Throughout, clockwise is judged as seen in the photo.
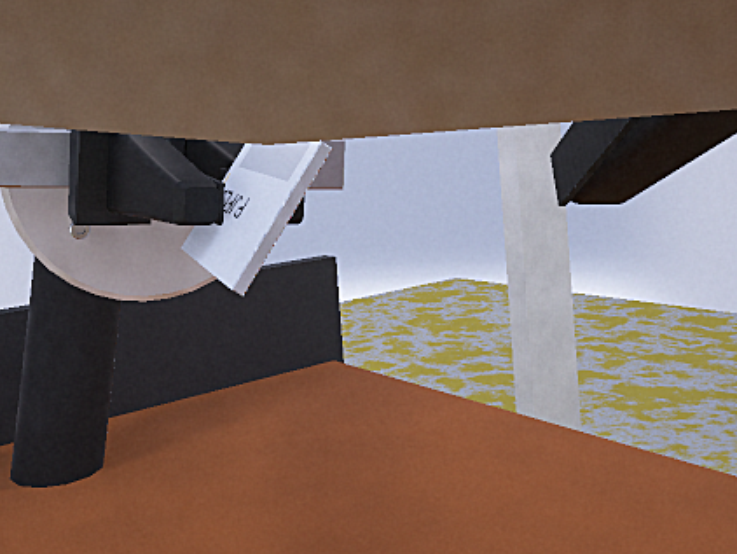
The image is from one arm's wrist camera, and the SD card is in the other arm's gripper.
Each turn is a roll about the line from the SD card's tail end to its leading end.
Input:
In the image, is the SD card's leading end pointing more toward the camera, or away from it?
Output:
Toward
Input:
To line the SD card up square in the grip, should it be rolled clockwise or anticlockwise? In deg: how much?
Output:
31° anticlockwise
